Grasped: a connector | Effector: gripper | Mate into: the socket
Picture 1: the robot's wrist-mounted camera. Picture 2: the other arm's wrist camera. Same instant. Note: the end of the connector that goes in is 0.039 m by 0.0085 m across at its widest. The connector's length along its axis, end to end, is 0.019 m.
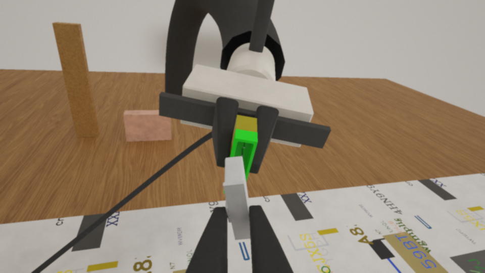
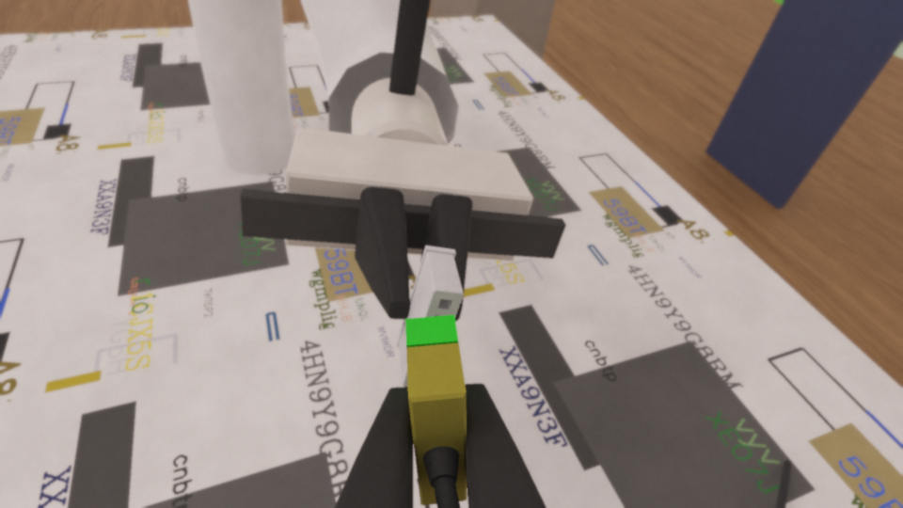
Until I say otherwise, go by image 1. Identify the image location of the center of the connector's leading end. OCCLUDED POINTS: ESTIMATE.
x=238, y=184
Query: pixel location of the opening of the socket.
x=239, y=169
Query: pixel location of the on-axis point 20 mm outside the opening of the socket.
x=237, y=196
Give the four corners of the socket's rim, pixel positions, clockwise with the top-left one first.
x=237, y=141, x=254, y=143, x=240, y=193, x=226, y=191
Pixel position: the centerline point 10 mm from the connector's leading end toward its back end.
x=238, y=199
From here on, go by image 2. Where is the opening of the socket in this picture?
x=433, y=375
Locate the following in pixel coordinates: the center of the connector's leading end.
x=431, y=343
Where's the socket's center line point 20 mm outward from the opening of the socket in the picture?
x=429, y=323
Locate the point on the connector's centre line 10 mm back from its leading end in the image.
x=427, y=319
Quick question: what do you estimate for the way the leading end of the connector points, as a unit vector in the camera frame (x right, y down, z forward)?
[0.15, 0.58, -0.80]
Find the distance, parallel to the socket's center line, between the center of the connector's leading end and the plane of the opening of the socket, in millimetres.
12 mm
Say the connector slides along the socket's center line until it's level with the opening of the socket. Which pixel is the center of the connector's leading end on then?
x=434, y=374
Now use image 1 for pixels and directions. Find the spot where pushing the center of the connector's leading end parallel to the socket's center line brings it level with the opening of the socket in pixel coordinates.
x=239, y=169
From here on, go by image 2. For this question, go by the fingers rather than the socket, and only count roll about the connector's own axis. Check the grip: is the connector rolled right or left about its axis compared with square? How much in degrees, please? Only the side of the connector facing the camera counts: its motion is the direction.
right, 4.7 degrees
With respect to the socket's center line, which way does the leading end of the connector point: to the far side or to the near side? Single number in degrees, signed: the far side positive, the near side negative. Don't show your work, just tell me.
0.5
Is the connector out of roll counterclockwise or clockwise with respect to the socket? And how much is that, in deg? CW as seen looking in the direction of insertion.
counterclockwise, 17.1 degrees
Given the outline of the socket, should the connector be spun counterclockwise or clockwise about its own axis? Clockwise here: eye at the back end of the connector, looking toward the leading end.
clockwise
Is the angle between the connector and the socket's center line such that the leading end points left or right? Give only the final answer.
right
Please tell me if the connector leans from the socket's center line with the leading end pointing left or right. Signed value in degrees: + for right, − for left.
3.1
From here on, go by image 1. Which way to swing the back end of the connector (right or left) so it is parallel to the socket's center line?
left
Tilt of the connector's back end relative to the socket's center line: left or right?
right
